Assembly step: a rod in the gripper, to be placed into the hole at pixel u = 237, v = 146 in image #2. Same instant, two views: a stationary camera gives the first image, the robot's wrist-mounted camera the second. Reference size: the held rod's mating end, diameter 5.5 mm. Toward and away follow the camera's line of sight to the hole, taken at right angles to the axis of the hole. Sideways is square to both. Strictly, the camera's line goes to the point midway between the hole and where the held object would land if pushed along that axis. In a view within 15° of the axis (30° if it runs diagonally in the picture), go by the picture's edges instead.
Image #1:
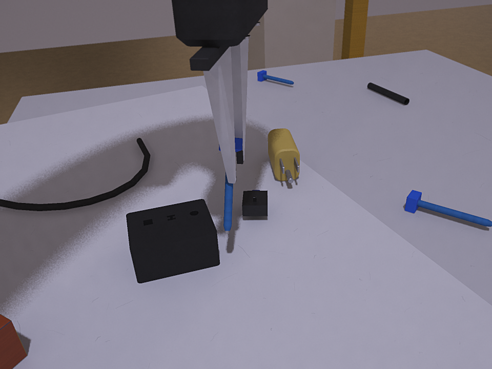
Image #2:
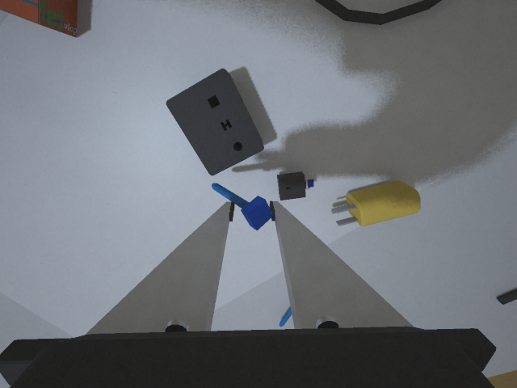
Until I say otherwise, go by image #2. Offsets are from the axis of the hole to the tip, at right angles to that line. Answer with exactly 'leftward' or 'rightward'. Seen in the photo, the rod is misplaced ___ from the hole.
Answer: leftward
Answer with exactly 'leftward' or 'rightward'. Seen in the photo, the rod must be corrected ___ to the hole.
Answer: rightward
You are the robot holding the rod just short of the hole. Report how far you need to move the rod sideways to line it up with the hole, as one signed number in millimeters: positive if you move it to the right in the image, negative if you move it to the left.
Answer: +6.1 mm
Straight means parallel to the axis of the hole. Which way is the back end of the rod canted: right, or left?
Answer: It's canted right.
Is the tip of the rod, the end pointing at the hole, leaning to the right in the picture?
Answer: No
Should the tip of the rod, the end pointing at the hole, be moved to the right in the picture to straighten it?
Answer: Yes
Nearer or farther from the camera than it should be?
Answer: farther
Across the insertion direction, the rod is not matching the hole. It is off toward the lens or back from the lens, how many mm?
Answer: Back from the lens, 33.7 mm.
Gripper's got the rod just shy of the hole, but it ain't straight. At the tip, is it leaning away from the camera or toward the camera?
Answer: Away
